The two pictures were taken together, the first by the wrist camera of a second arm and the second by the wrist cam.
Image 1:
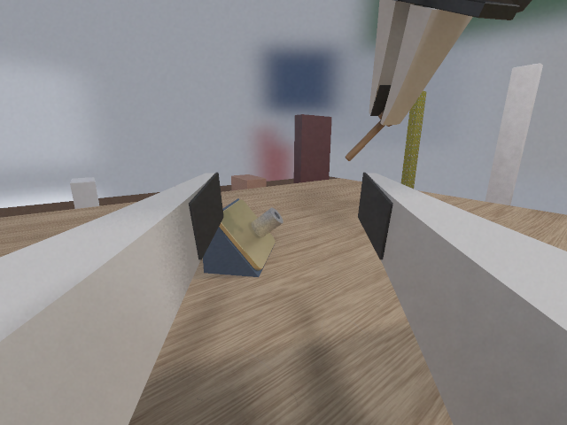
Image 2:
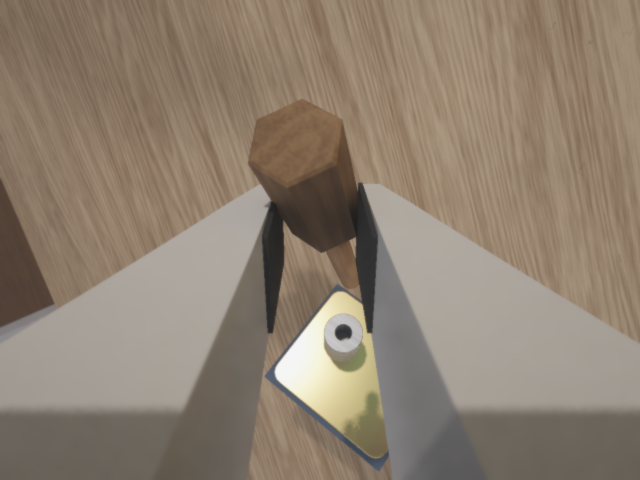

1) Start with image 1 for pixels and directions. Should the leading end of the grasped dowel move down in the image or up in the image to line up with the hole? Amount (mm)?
Down, 3.4 mm
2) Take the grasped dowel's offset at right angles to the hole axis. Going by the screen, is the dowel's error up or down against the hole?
The error is up on the screen.
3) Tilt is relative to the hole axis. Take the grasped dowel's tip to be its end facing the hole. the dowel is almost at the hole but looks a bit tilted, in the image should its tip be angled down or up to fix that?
its tip should be angled up.
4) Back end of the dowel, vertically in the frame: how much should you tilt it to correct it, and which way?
9.4°, down
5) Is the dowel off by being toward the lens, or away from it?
Toward the lens, 0.8 mm.
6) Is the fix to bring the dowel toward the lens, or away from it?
Away from the lens, 0.8 mm.
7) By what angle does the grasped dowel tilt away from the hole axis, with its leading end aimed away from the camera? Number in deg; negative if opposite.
-5.2
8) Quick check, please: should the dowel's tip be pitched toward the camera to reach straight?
No
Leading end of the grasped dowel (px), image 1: [346, 159]
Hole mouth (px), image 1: [277, 215]
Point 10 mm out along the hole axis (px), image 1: [285, 209]
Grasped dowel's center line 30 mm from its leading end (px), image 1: [372, 133]
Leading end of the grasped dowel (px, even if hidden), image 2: [351, 279]
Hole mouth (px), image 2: [343, 332]
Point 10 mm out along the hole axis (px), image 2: [344, 327]
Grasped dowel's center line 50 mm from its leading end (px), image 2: [320, 204]
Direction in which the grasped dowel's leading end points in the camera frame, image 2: [0.18, 0.36, 0.92]
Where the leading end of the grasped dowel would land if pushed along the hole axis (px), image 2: [339, 339]
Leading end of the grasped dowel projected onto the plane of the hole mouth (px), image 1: [274, 212]
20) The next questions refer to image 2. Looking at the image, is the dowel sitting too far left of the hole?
Yes
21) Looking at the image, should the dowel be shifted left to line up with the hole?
No
